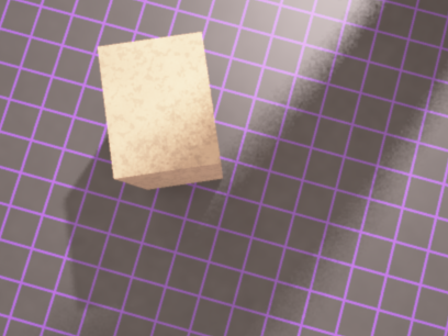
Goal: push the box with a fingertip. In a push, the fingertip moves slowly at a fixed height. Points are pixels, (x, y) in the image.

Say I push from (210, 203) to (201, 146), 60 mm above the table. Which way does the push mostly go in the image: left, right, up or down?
up

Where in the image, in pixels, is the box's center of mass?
(170, 123)

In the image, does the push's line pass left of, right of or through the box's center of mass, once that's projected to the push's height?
Right of it

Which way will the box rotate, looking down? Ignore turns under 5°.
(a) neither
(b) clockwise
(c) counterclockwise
c
